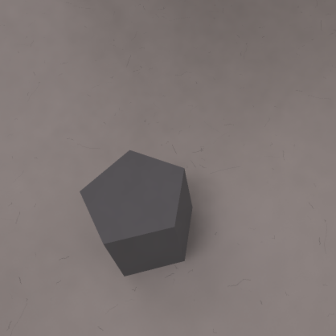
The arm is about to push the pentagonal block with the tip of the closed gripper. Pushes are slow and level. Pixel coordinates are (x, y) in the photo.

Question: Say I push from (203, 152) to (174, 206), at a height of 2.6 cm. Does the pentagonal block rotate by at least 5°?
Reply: Yes
